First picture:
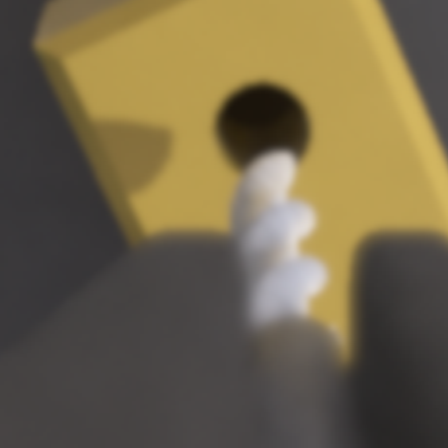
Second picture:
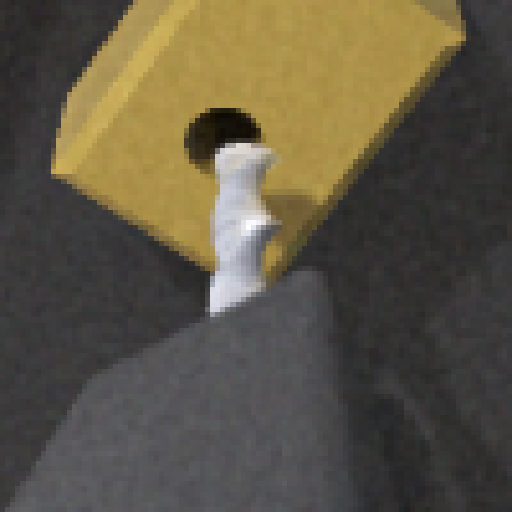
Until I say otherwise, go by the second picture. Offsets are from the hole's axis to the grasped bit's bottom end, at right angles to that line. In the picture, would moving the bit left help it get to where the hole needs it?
Yes
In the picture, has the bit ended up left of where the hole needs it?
No
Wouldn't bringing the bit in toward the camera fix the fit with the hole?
No
